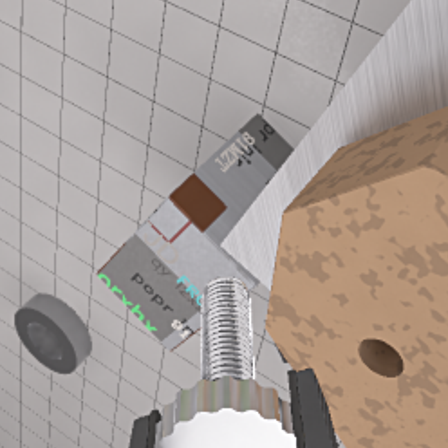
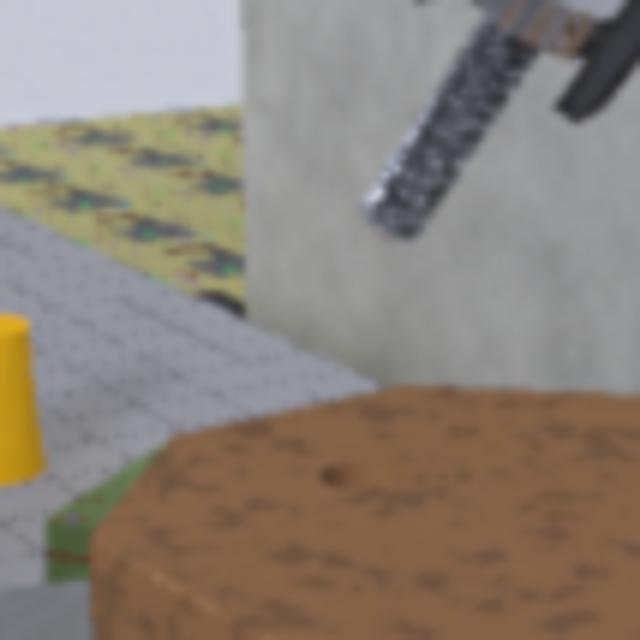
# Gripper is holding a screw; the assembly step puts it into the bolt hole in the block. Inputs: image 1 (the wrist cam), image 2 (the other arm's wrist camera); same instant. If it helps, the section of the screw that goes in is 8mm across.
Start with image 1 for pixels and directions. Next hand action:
Swing the screw's back end 25 degrees left and 23 degrees to the far side, pivoting on its tip. Shift the screw 27.7 mm right and 13.3 mm to the far side. Then push it straight in.
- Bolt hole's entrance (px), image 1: (380, 358)
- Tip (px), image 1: (225, 294)
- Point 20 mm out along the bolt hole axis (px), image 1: (333, 437)
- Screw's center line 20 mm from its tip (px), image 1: (227, 375)
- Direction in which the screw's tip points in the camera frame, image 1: [0.01, -0.38, 0.93]
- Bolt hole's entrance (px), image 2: (362, 475)
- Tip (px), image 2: (388, 222)
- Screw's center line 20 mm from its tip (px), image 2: (475, 88)
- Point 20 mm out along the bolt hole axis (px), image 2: (361, 291)
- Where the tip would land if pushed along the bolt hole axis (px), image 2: (388, 389)
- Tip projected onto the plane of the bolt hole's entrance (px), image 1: (284, 226)
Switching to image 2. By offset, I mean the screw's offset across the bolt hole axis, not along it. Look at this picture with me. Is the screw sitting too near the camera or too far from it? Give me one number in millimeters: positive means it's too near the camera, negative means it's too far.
-30.5 mm
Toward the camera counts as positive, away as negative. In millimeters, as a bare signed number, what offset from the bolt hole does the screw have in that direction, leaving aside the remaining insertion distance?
-30.5
